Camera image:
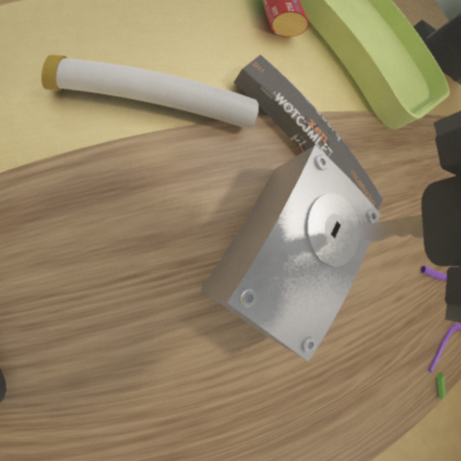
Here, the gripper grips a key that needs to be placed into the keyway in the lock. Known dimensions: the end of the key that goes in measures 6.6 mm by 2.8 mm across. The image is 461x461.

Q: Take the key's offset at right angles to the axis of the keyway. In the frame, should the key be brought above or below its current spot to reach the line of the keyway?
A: Above
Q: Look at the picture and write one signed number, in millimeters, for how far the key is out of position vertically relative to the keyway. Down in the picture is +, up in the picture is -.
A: +3.1 mm
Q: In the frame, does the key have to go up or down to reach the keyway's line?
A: It has to go up in the frame.
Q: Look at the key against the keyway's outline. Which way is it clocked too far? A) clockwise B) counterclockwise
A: B
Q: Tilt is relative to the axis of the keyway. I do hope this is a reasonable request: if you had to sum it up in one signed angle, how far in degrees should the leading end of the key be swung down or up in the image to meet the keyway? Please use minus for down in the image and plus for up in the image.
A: +2°
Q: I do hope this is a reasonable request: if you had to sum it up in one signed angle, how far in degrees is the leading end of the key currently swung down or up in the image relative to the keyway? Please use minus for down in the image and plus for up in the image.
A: -2°
